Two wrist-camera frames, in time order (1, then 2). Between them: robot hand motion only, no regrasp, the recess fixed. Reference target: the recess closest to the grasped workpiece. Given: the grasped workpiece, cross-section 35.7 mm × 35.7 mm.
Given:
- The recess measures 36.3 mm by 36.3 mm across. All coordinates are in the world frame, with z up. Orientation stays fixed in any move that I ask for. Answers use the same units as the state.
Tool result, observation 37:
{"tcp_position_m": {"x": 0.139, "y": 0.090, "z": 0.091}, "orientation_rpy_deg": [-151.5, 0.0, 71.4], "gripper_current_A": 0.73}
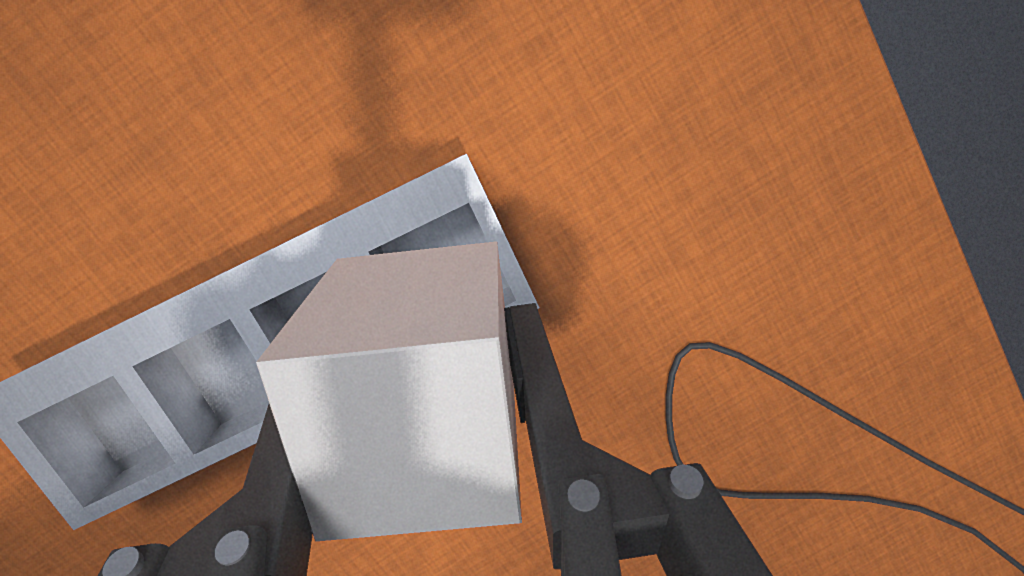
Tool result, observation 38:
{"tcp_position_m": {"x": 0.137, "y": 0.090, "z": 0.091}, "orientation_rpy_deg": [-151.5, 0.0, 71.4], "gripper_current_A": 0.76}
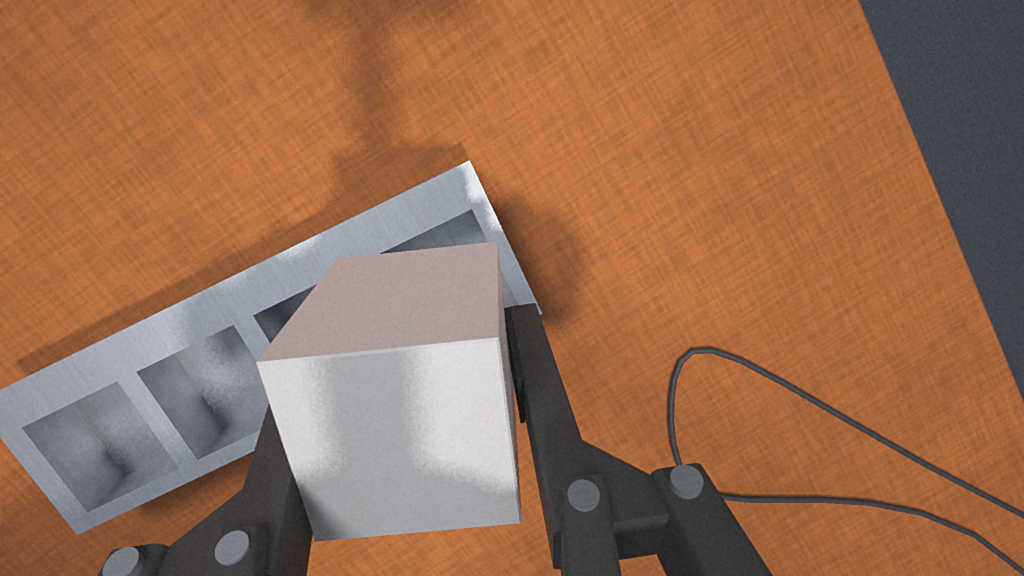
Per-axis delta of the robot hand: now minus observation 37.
{"x": -0.002, "y": 0.000, "z": 0.000}
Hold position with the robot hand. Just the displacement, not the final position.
{"x": 0.000, "y": 0.000, "z": 0.000}
